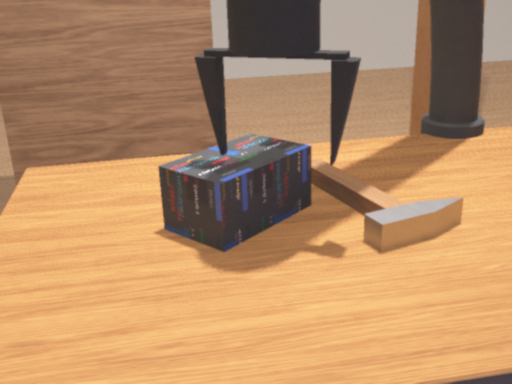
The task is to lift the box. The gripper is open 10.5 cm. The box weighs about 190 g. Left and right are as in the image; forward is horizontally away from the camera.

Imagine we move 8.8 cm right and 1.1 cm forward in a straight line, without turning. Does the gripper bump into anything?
No.
